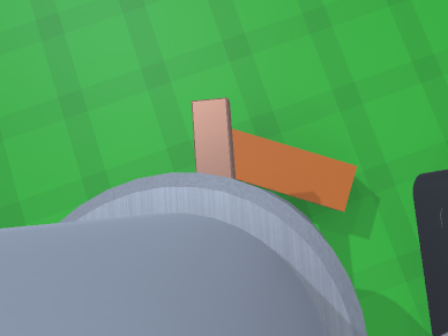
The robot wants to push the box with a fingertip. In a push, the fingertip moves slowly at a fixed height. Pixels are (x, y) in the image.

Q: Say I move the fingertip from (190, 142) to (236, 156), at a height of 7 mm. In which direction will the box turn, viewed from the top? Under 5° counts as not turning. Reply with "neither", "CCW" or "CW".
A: neither
